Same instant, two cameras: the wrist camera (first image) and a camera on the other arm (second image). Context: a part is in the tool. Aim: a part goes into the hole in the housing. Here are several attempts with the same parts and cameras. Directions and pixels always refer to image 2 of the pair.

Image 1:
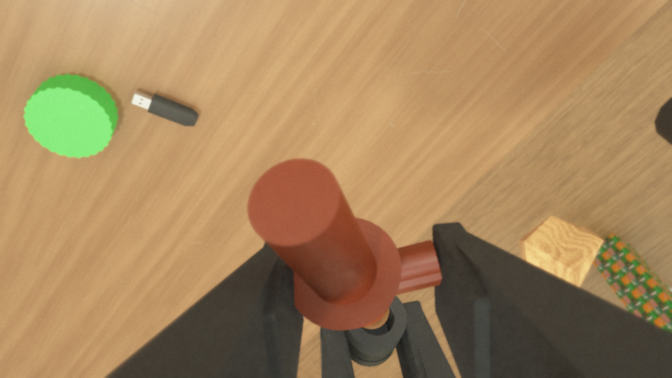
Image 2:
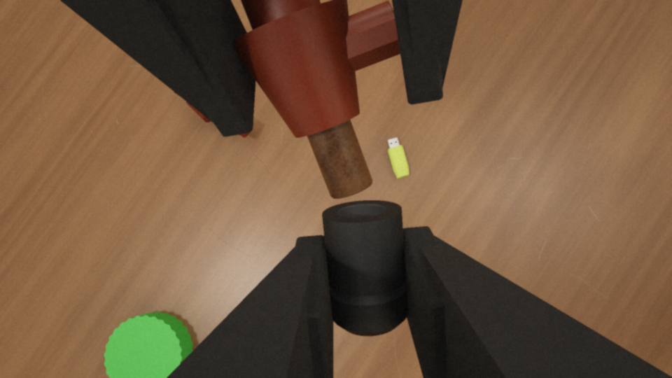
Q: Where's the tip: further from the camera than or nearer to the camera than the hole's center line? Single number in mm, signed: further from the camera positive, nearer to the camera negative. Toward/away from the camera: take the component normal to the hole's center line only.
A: 0.3

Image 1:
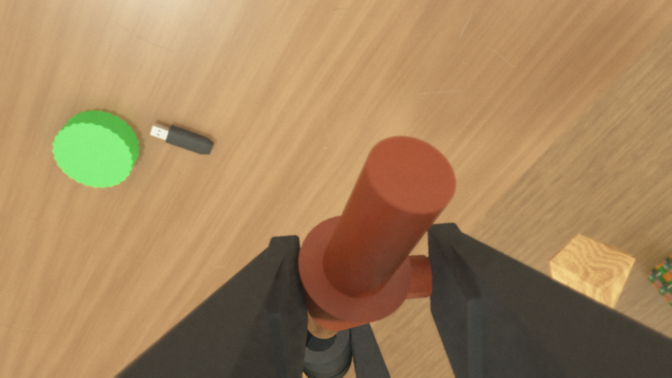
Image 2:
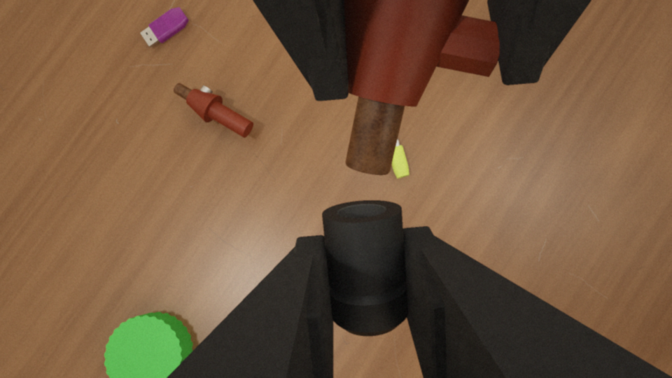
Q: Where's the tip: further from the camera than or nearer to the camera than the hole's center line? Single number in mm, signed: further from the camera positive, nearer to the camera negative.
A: 0.0

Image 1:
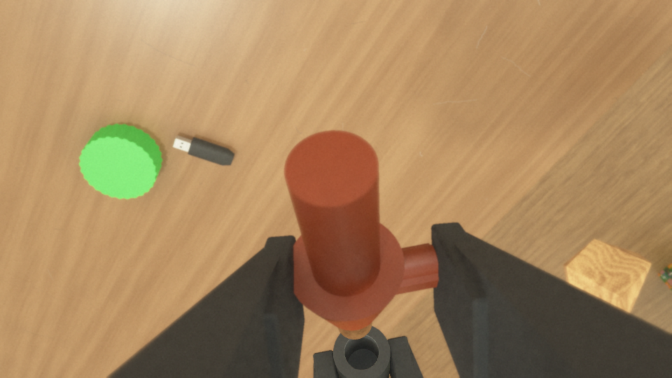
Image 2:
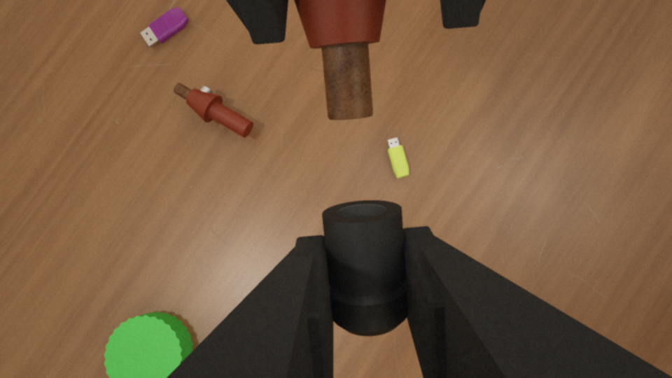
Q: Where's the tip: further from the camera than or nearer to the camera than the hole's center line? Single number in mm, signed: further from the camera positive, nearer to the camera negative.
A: 2.2

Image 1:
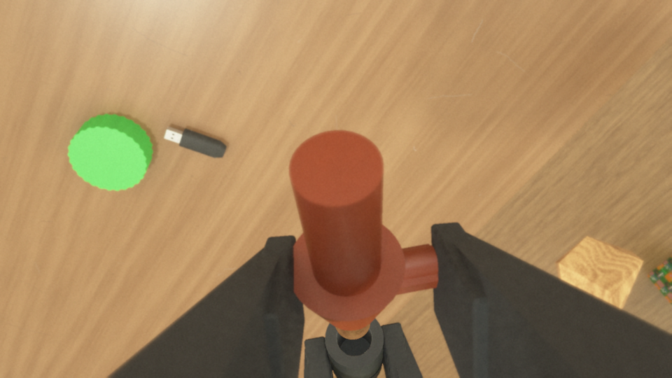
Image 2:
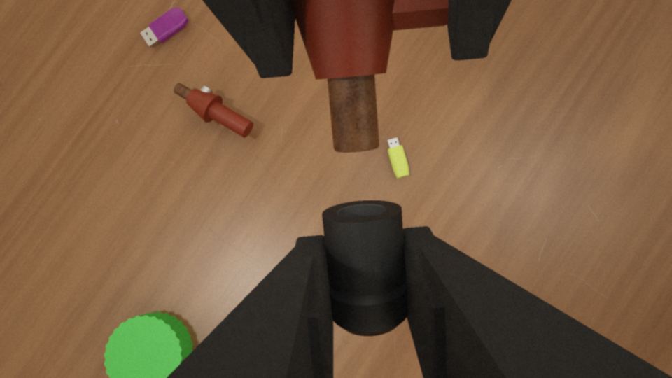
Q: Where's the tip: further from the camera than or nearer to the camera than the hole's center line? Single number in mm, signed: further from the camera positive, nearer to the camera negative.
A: 0.0

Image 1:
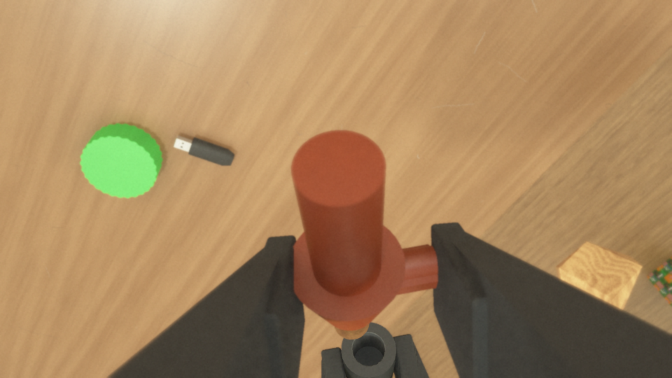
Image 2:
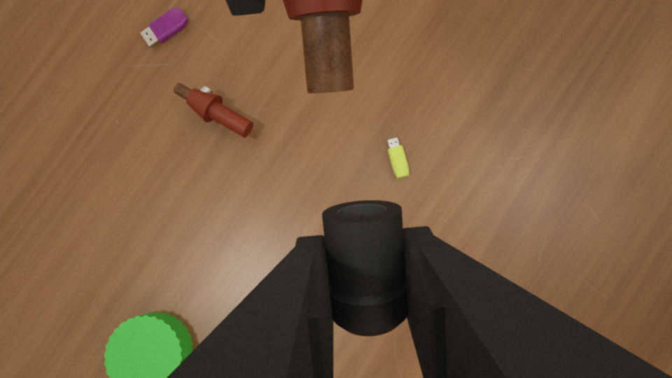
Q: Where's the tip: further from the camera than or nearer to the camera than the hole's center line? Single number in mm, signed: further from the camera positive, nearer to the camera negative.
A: 0.4
